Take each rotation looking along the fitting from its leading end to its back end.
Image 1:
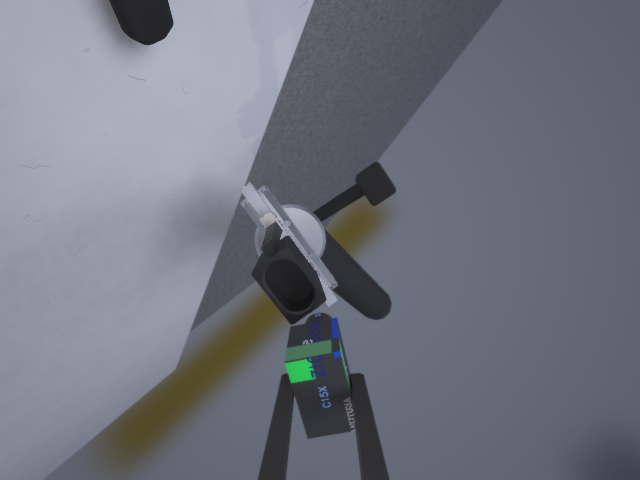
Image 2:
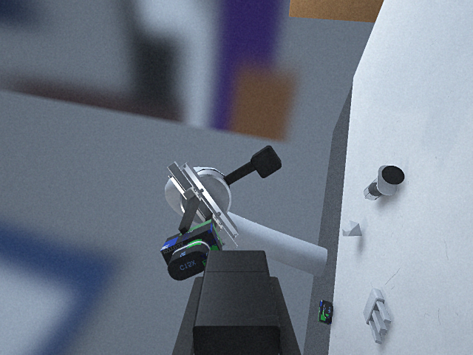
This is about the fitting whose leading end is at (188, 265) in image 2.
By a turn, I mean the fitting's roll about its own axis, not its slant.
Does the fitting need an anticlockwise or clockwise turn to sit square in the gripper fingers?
anticlockwise
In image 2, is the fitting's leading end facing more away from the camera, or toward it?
toward
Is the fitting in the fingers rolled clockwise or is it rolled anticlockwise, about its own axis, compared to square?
clockwise
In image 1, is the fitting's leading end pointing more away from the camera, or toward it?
away
